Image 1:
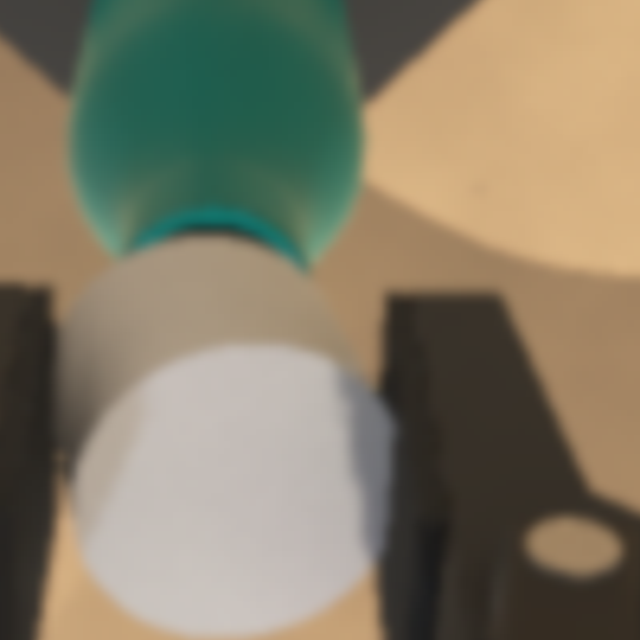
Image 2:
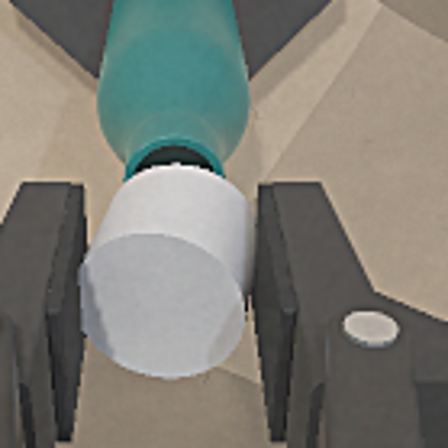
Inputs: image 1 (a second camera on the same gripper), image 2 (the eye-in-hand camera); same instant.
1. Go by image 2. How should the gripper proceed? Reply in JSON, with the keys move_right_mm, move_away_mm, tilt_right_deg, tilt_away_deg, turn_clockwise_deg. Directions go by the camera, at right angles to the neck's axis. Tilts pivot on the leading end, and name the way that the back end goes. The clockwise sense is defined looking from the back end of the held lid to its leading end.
{"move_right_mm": -1.0, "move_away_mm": -0.6, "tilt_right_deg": 10, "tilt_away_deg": -2, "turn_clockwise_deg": 0}
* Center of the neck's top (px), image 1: (213, 296)
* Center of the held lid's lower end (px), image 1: (195, 374)
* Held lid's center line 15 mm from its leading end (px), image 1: (235, 484)
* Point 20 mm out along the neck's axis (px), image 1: (209, 434)
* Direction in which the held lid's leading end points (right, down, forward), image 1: [-0.05, -0.42, 0.91]
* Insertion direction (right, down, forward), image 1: [0.13, -0.45, 0.89]
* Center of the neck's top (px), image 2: (174, 184)
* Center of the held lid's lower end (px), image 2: (182, 234)
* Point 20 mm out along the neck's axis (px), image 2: (174, 258)
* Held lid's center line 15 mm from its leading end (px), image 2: (160, 301)
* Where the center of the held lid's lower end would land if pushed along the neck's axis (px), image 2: (181, 188)
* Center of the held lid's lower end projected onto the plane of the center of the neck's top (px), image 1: (199, 289)
